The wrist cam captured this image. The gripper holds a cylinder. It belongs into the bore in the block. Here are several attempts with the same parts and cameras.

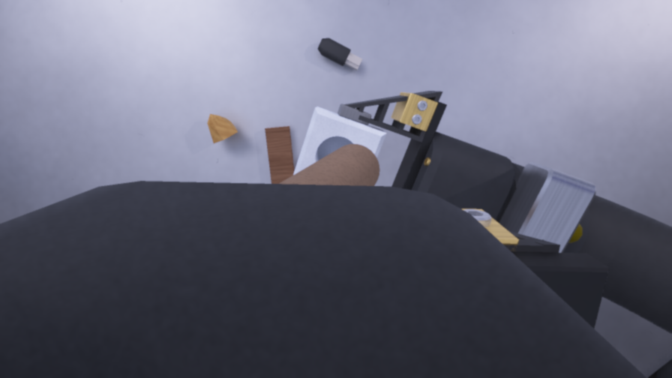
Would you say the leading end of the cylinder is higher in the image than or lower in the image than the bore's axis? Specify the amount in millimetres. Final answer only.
0.3 mm higher
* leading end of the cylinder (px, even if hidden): (354, 168)
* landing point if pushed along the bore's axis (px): (353, 157)

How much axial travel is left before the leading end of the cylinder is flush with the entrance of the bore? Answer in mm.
Can't tell exactly when looking along the axis: probably 27 to 48 mm. A look from the side would settle it.

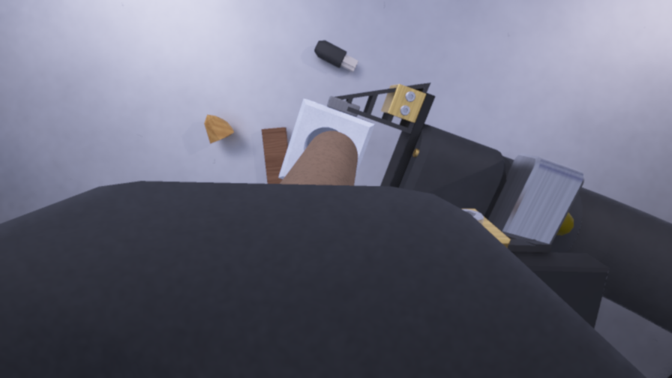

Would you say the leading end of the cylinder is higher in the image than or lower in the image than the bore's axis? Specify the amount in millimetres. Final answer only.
0.6 mm higher
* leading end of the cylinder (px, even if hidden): (332, 155)
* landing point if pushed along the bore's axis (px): (335, 148)

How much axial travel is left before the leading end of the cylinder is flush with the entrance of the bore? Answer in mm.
Can't tell exactly when looking along the axis: probably 27 to 48 mm. A look from the side would settle it.

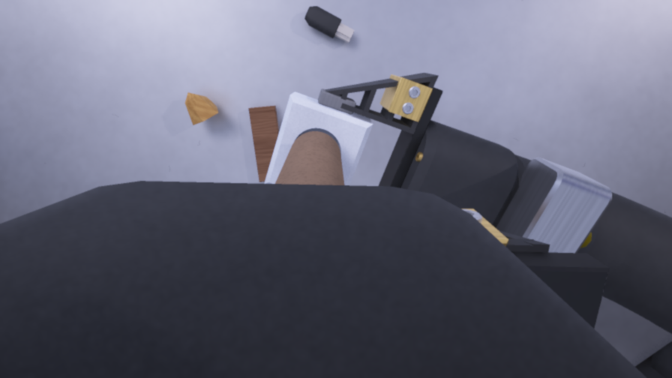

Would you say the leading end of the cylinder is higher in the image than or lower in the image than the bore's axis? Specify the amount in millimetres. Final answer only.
0.1 mm higher
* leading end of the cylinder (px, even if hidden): (315, 155)
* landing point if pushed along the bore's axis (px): (316, 152)

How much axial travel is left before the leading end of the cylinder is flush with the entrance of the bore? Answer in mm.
Can't tell exactly when looking along the axis: probably 2 to 21 mm. A look from the side would settle it.

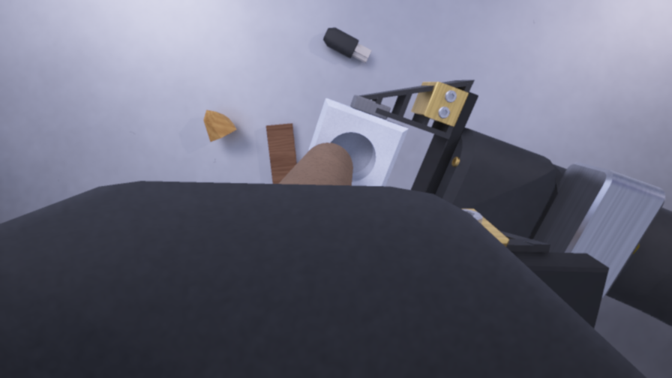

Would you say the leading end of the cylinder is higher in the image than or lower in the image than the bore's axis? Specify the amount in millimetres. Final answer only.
4.5 mm lower
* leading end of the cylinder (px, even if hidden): (328, 167)
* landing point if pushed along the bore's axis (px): (328, 166)

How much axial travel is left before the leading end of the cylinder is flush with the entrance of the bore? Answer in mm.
Can't tell exactly when looking along the axis: probably 0 to 17 mm. A look from the side would settle it.

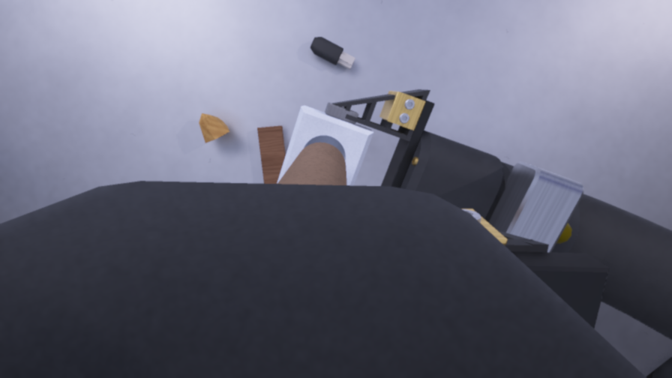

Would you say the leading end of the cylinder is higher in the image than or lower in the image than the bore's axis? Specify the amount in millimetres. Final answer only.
0.0 mm
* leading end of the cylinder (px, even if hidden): (320, 166)
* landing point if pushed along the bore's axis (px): (323, 157)

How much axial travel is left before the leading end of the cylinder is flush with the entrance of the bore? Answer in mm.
Can't tell exactly when looking along the axis: probably 23 to 43 mm. A look from the side would settle it.

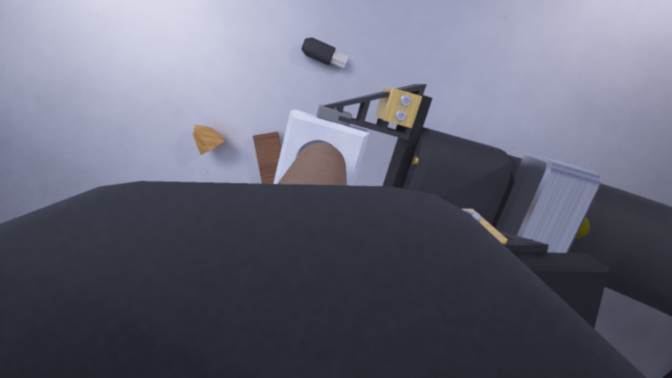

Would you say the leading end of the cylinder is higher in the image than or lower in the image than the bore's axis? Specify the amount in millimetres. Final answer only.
1.0 mm higher
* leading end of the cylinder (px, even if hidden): (320, 166)
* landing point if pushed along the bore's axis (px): (322, 161)

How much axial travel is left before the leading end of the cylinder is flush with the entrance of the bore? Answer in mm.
Can't tell exactly when looking along the axis: probably 11 to 30 mm. A look from the side would settle it.

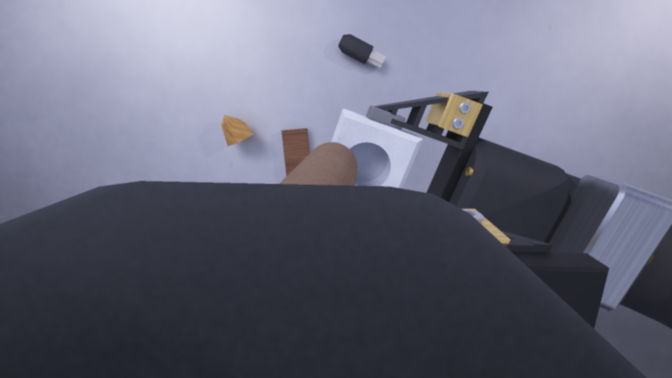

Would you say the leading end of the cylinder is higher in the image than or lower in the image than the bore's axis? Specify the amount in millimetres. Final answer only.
1.3 mm higher
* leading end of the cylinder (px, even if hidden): (332, 166)
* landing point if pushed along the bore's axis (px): (333, 163)

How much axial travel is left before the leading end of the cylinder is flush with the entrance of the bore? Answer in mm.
Can't tell exactly when looking along the axis: probably 3 to 22 mm. A look from the side would settle it.

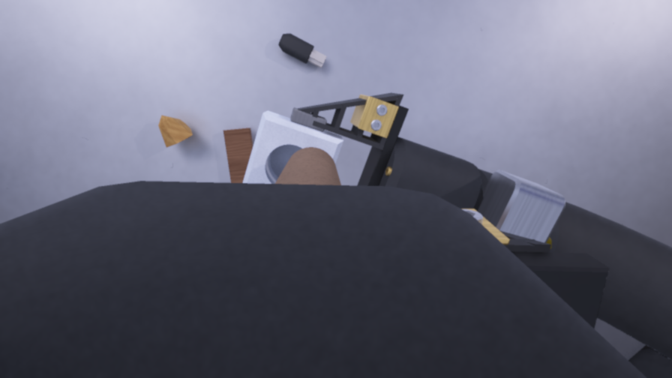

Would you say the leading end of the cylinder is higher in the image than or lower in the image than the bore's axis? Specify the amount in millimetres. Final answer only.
0.2 mm higher
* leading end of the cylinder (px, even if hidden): (311, 171)
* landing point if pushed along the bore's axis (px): (311, 167)

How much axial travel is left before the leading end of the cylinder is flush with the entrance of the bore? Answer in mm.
Can't tell exactly when looking along the axis: probably 5 to 24 mm. A look from the side would settle it.
